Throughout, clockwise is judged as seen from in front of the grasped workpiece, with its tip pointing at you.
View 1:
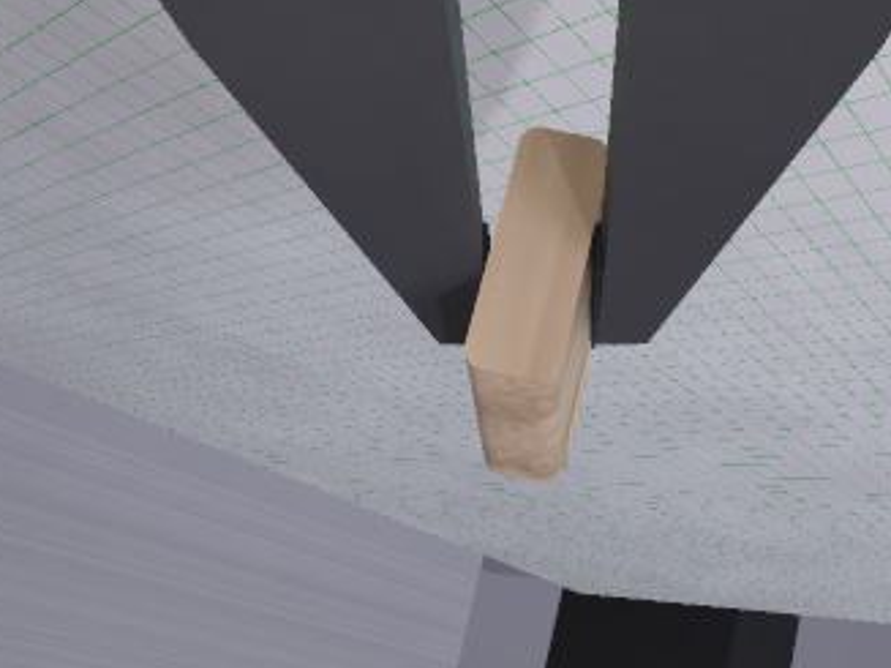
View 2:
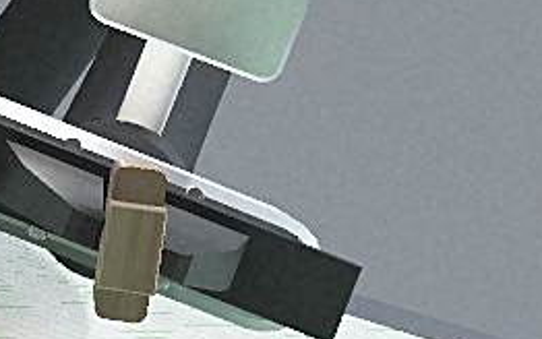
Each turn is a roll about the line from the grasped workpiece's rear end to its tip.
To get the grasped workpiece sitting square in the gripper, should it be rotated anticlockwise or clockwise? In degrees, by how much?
13° clockwise
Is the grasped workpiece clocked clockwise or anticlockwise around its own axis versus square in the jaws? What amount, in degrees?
13° anticlockwise
